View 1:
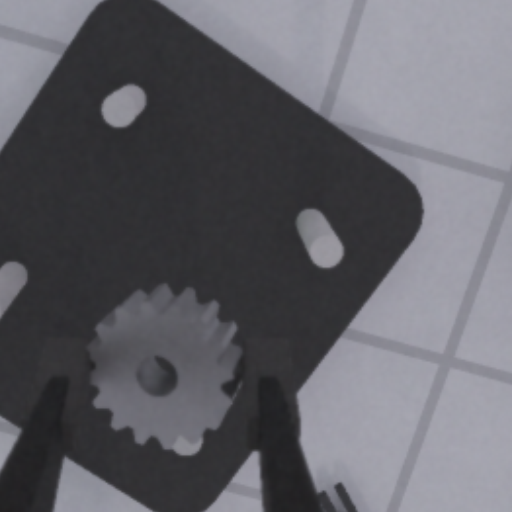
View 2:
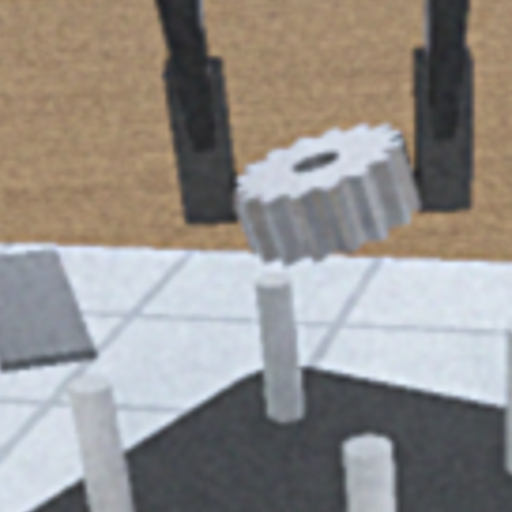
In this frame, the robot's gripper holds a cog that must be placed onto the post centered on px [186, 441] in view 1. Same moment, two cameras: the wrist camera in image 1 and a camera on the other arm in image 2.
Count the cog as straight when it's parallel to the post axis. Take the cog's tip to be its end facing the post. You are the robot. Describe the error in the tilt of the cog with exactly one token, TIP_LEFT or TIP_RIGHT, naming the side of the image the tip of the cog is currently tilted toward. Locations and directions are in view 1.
TIP_RIGHT

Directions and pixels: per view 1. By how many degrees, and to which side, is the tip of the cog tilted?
14.1° to the right

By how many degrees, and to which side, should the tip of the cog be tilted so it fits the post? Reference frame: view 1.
14.1° to the left

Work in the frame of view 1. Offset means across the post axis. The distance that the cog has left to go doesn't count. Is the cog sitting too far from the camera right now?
No

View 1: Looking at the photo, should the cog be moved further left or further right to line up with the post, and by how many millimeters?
Further right, 4.2 mm

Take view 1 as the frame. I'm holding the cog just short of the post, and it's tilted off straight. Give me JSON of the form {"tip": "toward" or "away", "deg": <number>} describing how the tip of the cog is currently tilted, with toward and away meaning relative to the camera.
{"tip": "toward", "deg": 2.1}

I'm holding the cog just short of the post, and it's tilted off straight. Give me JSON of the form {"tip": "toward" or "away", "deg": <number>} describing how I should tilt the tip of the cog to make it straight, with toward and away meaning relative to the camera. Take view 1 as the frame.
{"tip": "away", "deg": 2.1}
